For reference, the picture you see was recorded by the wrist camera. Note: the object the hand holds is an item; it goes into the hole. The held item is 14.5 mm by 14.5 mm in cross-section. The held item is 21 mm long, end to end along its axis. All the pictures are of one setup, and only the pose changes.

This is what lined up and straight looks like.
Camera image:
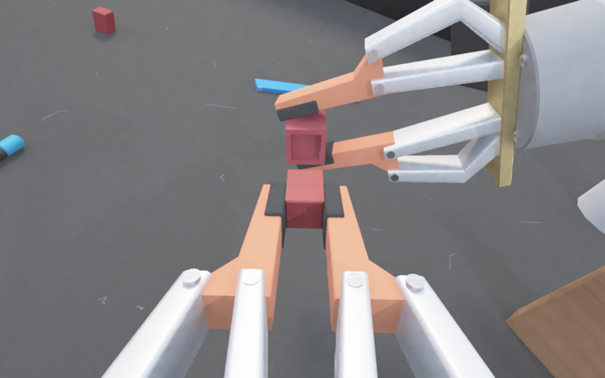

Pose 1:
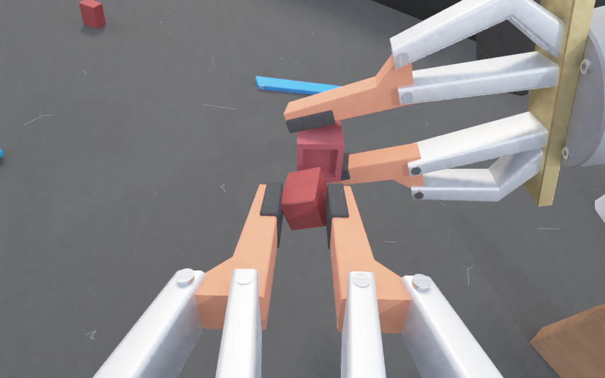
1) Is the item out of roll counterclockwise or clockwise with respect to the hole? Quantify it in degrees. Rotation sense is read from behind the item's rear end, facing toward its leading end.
counterclockwise, 19 deg
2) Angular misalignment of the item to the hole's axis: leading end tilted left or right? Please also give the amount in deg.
right, 8 deg
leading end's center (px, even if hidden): (309, 182)
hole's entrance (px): (319, 163)
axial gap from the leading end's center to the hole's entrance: 8.6 mm

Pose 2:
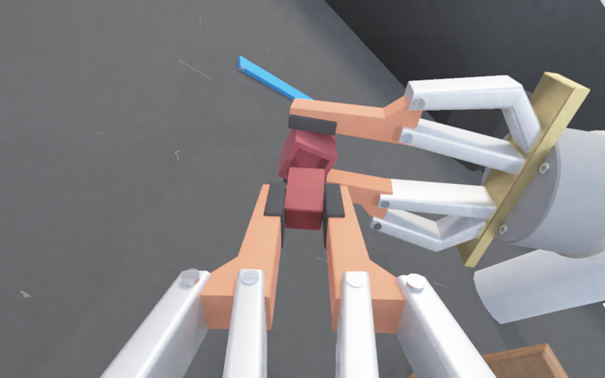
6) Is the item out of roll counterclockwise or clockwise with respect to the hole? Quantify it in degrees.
counterclockwise, 24 deg
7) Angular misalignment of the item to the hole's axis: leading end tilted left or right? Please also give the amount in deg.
right, 3 deg
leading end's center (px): (306, 178)
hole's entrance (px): (306, 167)
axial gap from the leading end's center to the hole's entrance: 8.1 mm
